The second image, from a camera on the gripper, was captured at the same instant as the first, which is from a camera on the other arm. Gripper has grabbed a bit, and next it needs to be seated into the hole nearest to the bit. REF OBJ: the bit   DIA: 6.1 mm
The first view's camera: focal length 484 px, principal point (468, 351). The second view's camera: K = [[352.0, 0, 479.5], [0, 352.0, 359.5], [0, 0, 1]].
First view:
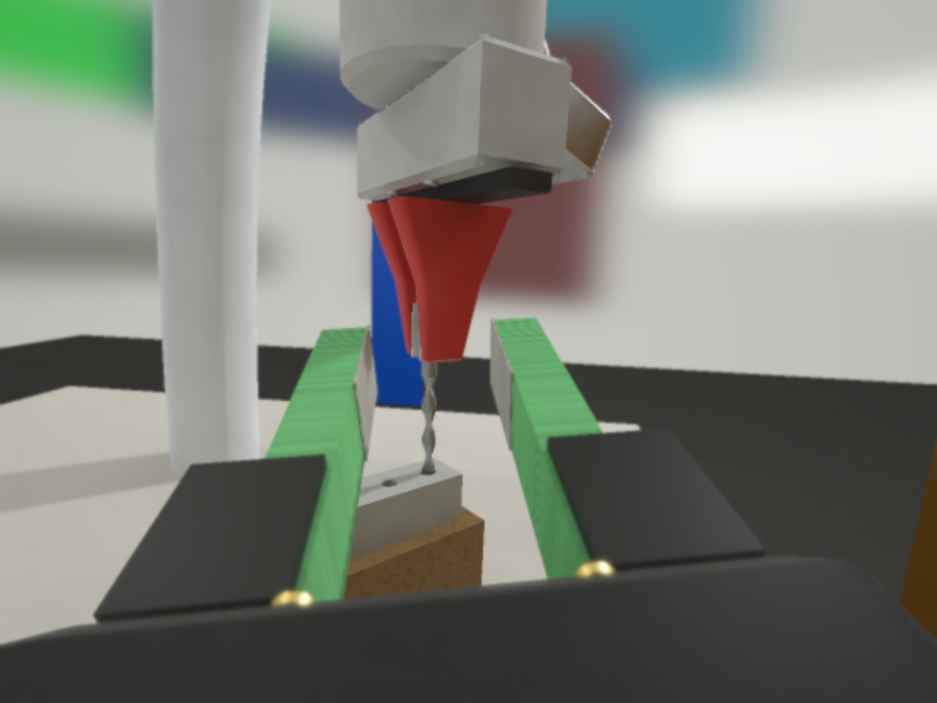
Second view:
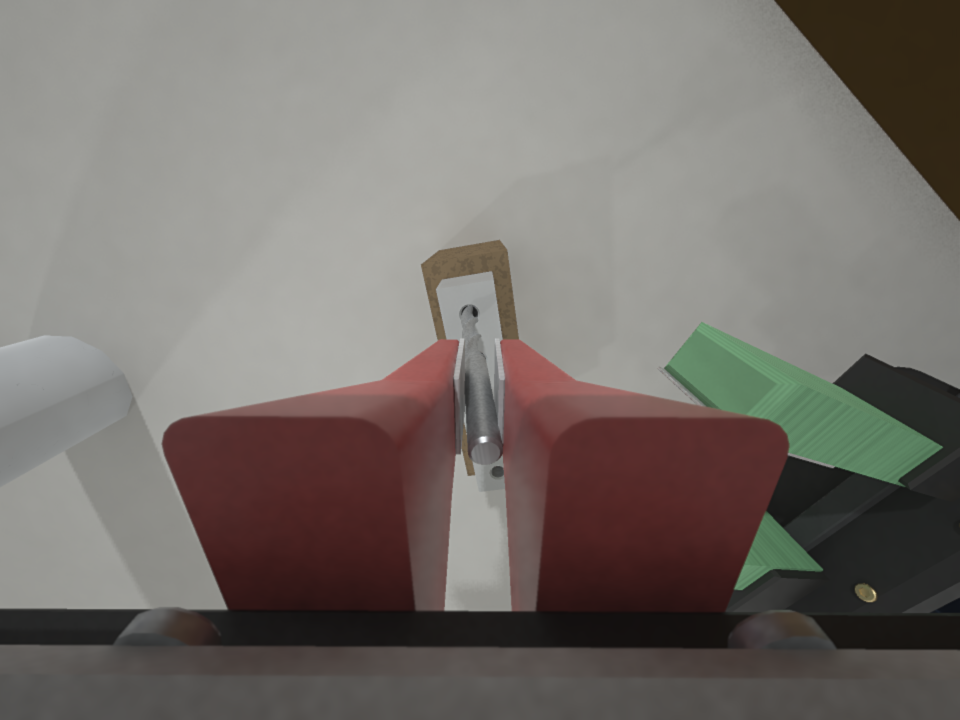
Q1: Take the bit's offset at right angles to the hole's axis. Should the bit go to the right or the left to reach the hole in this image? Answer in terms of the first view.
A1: The left
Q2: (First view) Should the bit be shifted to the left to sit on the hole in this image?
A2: Yes
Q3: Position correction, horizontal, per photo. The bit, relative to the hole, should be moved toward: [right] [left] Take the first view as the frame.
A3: Left
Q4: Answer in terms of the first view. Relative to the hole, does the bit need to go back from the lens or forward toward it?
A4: Forward toward the lens, 0.6 mm.
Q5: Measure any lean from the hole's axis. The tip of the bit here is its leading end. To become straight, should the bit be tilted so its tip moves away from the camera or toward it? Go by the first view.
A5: It should be tilted so its tip moves toward the camera.
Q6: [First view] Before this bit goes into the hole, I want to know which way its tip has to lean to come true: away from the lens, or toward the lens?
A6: Toward the lens
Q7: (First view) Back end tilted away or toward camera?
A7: toward
